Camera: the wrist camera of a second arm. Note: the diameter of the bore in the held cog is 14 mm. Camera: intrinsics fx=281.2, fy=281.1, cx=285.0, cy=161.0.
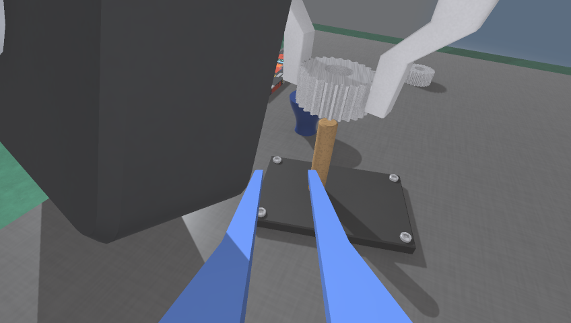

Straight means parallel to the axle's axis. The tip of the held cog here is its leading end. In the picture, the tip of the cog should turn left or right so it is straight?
right

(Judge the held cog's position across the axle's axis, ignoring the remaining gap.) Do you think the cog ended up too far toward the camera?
Yes
